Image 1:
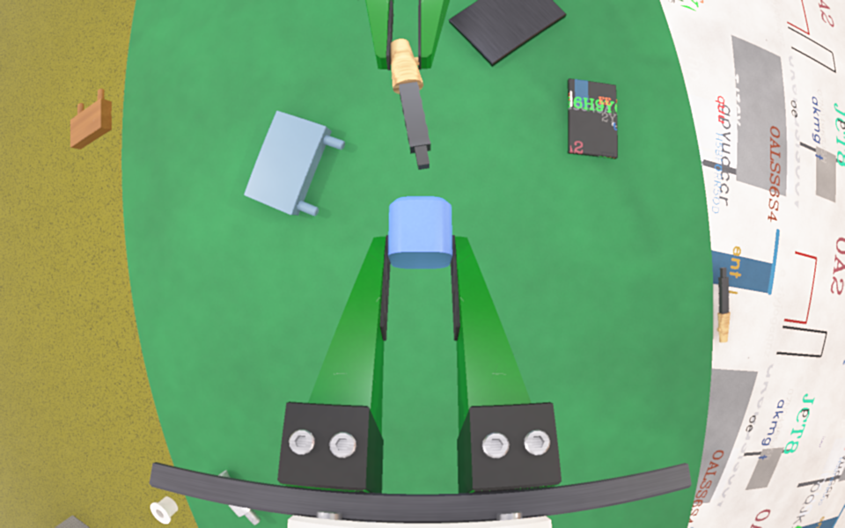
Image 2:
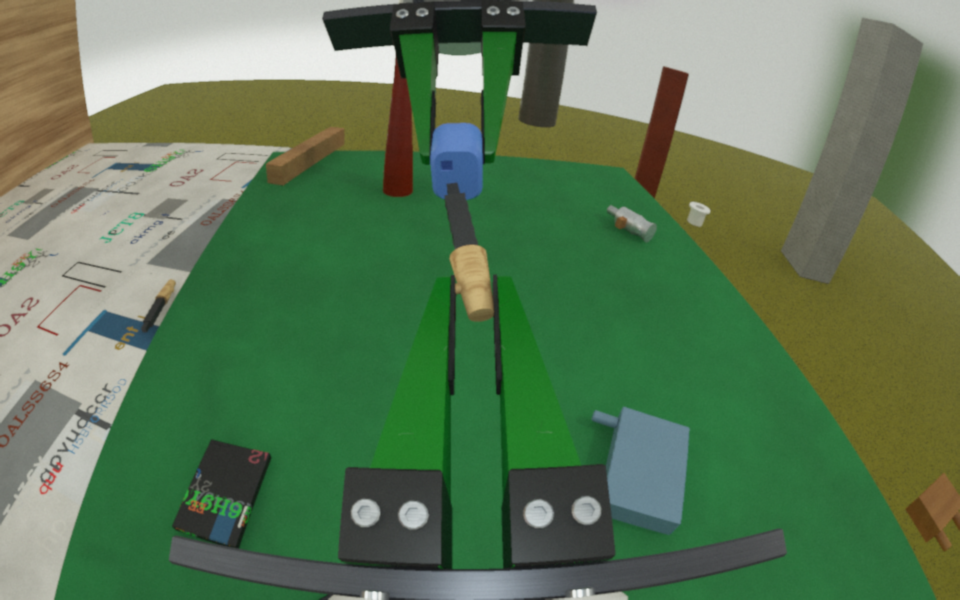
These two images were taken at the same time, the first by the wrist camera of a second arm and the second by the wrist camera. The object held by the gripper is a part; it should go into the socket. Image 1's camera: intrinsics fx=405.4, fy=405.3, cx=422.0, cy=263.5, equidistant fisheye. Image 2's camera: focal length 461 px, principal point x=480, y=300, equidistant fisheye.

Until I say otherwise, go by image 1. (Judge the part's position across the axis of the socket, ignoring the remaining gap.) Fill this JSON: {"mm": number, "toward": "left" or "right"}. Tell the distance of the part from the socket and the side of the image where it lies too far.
{"mm": 2.2, "toward": "left"}

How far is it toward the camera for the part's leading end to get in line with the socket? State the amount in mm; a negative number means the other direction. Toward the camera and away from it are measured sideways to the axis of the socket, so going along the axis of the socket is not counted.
-0.1

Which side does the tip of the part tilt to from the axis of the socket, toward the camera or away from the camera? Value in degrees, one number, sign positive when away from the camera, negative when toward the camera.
-0.2

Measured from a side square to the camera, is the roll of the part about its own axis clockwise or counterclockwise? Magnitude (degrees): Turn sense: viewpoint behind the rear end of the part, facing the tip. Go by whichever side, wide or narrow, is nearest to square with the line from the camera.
Hard to tell from this view: somewhere between 4.0° clockwise and 36.0° counterclockwise. A closer look or another angle would help.

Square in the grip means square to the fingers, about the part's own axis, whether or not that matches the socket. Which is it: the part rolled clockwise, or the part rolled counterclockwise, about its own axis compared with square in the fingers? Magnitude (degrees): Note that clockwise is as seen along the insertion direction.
Hard to tell from this view: probably between 24.0° clockwise and 4.0° counterclockwise. A closer look or another angle would help.

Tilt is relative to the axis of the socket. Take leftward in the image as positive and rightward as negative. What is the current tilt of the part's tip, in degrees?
-9.8°

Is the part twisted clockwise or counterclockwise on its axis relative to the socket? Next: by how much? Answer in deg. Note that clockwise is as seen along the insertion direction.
Can't tell exactly from this view: somewhere between 18.0° clockwise and 11.0° counterclockwise. A closer look or another angle would help.
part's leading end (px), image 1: x=423, y=166
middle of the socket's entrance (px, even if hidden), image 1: x=431, y=203
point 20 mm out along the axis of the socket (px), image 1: x=430, y=143
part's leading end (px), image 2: x=452, y=187
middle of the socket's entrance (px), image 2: x=446, y=165
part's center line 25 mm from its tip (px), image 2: x=464, y=241
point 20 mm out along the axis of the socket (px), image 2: x=444, y=203
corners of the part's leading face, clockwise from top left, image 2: x=446, y=183, x=457, y=182, x=457, y=190, x=447, y=192
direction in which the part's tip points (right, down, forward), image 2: [-0.18, -0.79, 0.59]
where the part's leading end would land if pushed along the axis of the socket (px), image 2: x=453, y=165
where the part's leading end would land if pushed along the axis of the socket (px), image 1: x=424, y=203
